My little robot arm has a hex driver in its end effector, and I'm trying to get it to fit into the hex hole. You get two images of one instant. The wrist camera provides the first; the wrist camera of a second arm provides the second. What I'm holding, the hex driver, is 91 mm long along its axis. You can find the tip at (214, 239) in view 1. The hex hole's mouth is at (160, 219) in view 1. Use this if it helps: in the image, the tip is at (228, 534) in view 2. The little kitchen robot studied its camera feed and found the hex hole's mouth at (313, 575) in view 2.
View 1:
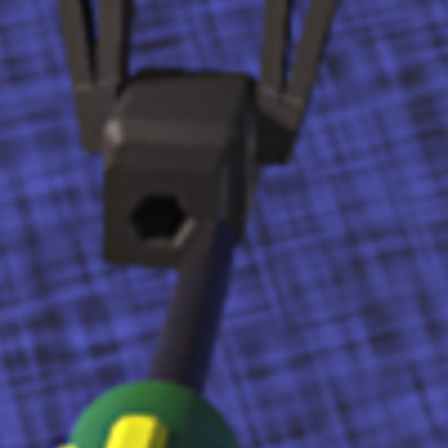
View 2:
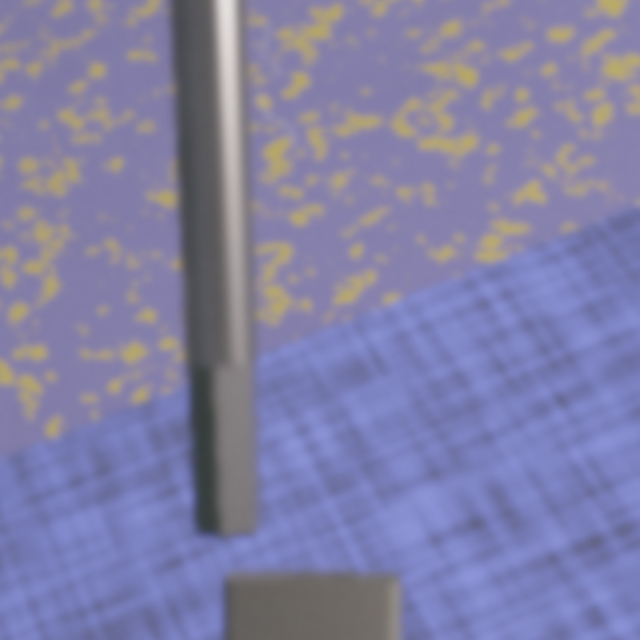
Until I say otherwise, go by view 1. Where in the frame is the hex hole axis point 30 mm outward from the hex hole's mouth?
(99, 378)
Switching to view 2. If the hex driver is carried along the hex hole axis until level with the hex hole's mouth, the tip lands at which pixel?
(228, 573)
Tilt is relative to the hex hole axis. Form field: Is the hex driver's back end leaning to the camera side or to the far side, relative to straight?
The back end leans 5° to the camera side.
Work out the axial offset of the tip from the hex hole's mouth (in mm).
2 mm
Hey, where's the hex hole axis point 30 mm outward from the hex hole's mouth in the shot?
(319, 53)
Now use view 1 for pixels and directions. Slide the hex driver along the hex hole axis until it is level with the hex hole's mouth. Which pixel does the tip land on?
(218, 228)
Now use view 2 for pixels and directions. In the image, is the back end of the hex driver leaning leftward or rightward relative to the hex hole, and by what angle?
Leftward, 3°
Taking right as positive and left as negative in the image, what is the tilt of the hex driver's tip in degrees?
3°
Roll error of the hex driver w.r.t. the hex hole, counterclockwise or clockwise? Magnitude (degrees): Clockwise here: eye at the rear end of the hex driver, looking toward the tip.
Counterclockwise, 24 deg
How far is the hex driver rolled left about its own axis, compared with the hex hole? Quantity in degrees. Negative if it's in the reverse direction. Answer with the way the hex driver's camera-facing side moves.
-24
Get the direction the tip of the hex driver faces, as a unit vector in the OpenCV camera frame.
[0.03, 0.98, 0.19]
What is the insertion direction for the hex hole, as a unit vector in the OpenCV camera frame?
[-0.01, 1.00, 0.10]
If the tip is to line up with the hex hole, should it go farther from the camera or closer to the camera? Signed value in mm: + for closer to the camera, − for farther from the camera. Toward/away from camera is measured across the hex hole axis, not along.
+1
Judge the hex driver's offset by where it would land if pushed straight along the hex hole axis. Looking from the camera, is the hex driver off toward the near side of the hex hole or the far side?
Far side
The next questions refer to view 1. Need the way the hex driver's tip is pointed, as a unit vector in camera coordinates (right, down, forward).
[0.10, -0.37, 0.92]
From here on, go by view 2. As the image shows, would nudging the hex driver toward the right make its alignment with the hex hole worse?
No
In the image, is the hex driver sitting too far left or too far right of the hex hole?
Left
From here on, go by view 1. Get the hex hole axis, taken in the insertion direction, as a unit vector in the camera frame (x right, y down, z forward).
[0.14, -0.45, 0.88]
